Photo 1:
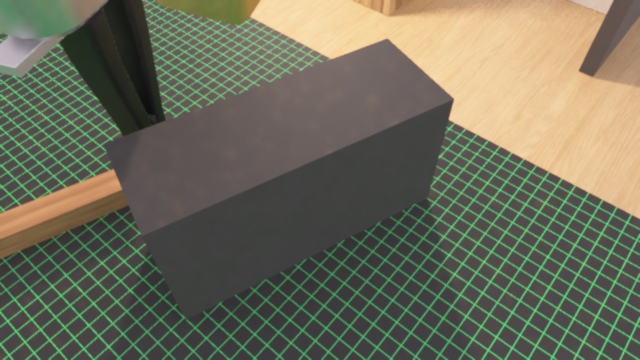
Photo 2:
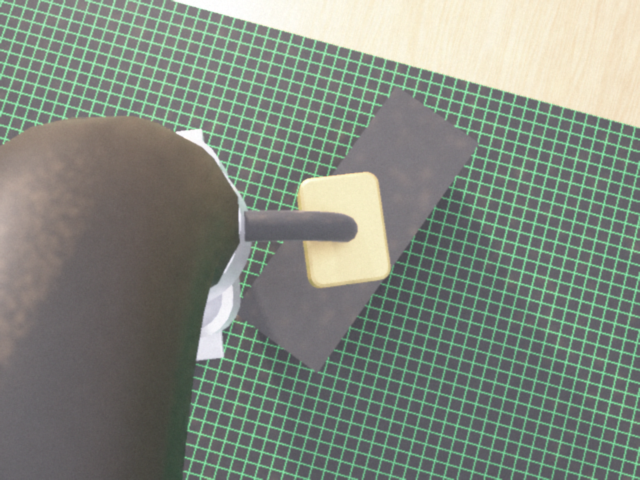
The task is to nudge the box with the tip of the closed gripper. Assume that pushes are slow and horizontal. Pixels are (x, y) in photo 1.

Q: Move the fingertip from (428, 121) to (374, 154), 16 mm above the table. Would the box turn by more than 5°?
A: No
